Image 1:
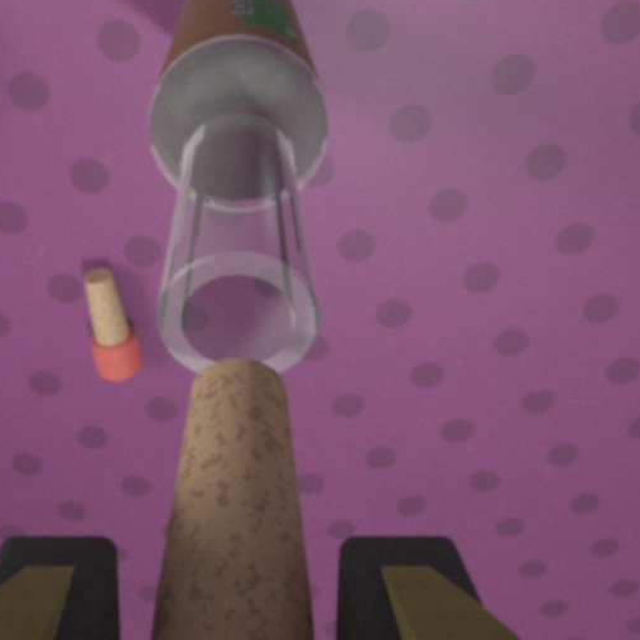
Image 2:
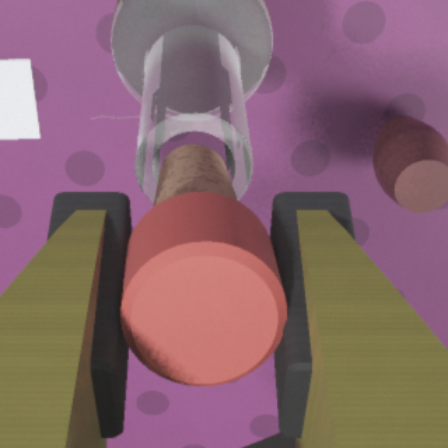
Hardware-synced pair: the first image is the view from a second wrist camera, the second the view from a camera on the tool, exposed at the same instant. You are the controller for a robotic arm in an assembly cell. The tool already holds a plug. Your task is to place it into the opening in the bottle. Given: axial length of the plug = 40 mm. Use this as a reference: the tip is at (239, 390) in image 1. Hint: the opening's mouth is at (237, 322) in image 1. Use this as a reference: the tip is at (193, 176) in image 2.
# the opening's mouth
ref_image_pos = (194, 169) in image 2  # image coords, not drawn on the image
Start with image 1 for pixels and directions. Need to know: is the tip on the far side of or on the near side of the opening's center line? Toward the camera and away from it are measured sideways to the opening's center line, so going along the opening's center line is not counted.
far side
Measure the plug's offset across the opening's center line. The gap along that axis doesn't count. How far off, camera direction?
3 mm too far from the camera.
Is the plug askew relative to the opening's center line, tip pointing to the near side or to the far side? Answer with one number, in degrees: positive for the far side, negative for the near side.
-7
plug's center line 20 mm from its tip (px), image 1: (233, 610)
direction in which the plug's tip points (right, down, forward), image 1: [0.04, -0.56, 0.83]
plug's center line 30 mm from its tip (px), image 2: (200, 275)
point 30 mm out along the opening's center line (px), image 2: (196, 286)
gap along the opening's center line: 7 mm
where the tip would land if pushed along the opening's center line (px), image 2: (193, 152)
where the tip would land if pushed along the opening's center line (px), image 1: (239, 341)
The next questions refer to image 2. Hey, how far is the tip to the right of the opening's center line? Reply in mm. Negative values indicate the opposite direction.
0
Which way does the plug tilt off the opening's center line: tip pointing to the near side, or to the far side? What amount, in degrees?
far side, 7°
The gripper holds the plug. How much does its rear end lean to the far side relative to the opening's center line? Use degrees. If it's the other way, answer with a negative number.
-7
